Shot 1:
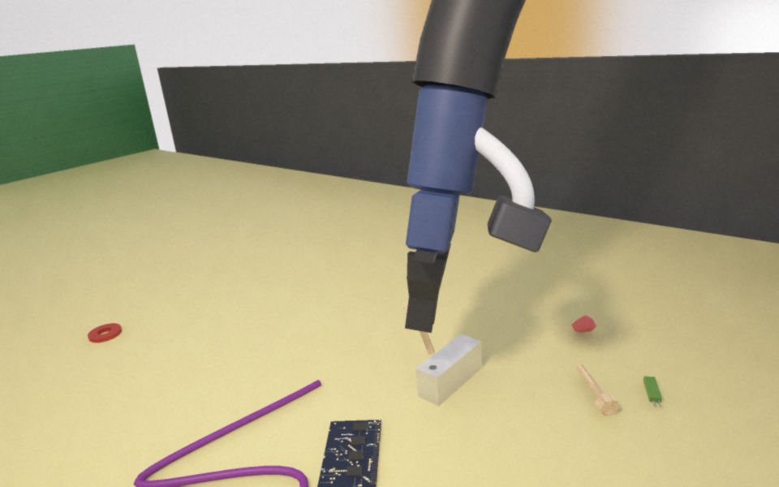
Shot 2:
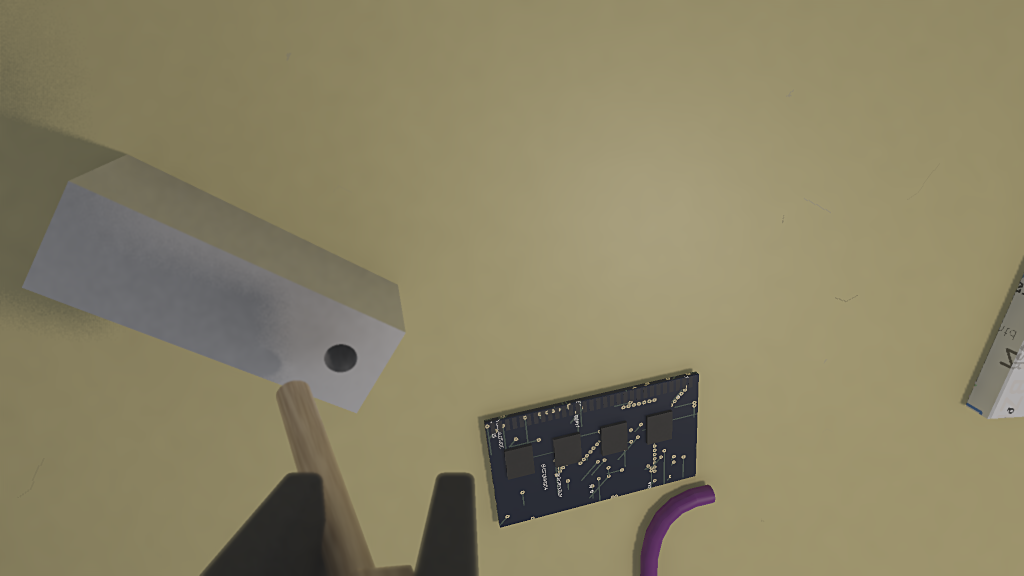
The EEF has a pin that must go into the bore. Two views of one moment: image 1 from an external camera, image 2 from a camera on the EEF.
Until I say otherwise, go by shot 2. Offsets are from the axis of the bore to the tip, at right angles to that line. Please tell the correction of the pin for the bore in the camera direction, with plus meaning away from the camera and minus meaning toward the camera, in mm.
-3.2 mm
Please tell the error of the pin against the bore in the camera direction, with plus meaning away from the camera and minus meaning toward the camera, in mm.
+3.2 mm
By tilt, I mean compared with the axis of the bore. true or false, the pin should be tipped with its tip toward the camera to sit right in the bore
false
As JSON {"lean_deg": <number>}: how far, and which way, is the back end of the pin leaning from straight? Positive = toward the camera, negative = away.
{"lean_deg": -8}
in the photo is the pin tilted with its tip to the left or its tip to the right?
left
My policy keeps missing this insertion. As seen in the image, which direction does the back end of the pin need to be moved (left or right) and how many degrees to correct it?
Left, 17 degrees
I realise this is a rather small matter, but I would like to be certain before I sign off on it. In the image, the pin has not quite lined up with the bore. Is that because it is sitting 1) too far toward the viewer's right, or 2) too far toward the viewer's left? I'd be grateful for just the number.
2
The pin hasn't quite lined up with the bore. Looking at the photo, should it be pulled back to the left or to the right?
It should be pulled back to the right.
